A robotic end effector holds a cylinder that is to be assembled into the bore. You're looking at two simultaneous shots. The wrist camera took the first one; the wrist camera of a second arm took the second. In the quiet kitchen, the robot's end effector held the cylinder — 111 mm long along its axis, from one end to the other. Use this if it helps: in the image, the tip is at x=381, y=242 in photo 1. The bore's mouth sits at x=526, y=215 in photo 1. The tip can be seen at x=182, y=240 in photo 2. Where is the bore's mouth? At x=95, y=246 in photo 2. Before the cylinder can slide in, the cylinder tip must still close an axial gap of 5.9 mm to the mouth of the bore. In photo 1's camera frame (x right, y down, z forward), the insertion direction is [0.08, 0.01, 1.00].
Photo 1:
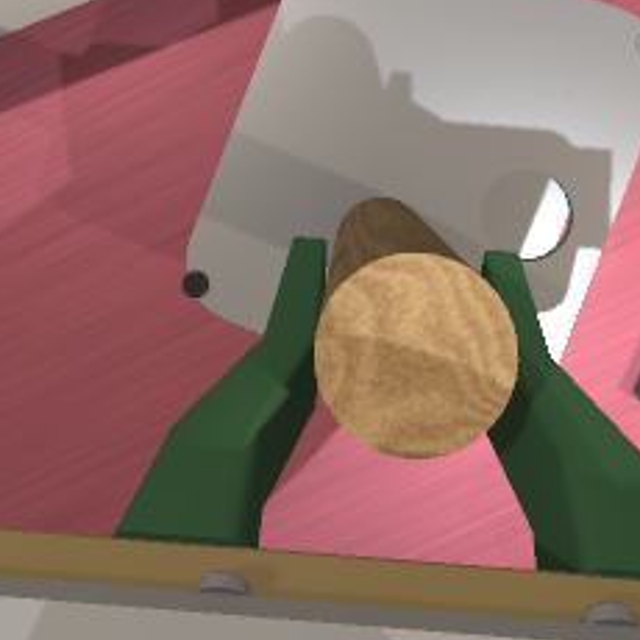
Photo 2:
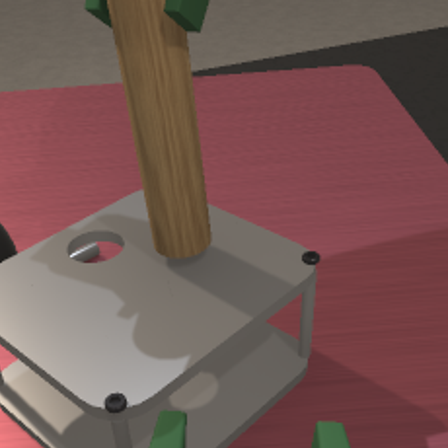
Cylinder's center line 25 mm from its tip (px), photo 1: x=385, y=255
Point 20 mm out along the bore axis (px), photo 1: x=539, y=225
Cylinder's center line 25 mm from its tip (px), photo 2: x=173, y=182
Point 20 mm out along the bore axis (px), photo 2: x=87, y=201
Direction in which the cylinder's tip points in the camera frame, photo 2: [0.12, 0.75, 0.65]
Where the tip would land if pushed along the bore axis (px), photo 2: x=183, y=253
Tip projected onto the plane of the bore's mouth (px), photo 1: x=382, y=239

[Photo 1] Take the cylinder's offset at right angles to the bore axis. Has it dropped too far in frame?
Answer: Yes

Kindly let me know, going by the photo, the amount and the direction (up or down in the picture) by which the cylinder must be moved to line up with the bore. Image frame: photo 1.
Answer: Up, 6.1 mm

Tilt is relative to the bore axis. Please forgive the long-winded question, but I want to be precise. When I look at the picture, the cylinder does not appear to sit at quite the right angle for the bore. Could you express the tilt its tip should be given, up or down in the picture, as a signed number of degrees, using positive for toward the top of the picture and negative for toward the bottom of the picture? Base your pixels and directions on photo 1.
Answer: +2°

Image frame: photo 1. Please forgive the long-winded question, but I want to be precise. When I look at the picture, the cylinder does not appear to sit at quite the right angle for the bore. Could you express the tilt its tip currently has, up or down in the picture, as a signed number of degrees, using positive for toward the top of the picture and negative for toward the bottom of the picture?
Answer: -2°

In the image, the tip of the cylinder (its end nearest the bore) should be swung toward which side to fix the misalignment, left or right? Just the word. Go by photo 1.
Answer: right

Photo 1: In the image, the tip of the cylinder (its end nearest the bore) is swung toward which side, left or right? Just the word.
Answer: left

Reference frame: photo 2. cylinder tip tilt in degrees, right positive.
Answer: 4

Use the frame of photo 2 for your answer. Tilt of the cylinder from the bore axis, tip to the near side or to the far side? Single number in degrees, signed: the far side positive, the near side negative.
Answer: 0

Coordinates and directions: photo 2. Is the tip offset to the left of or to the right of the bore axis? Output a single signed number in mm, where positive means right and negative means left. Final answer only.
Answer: 33.1

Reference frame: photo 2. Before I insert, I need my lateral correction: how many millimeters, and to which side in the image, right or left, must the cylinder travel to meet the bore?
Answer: 33.1 mm, left
